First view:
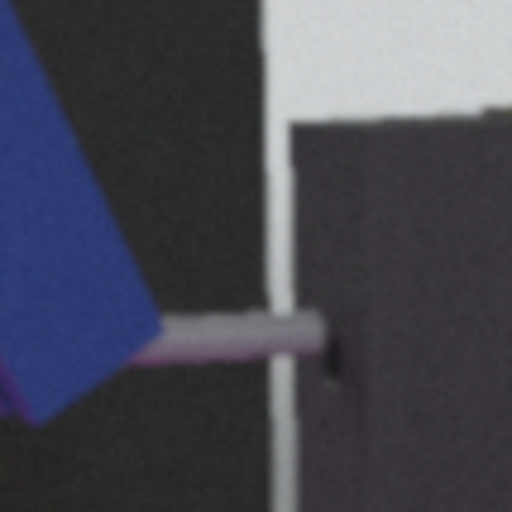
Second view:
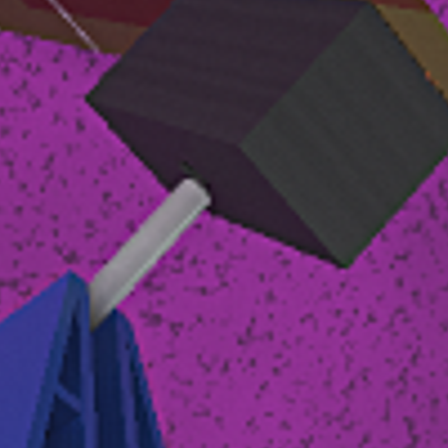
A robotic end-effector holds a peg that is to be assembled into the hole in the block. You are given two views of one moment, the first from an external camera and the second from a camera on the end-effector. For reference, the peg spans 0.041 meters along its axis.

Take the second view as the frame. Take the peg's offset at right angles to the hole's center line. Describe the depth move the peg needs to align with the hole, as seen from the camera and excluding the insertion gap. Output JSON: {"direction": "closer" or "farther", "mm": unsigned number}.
{"direction": "farther", "mm": 2.4}
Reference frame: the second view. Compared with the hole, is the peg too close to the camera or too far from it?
Too close
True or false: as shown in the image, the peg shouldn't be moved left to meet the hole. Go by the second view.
False
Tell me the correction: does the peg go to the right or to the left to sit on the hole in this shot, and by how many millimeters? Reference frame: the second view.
To the left, 1.6 millimeters
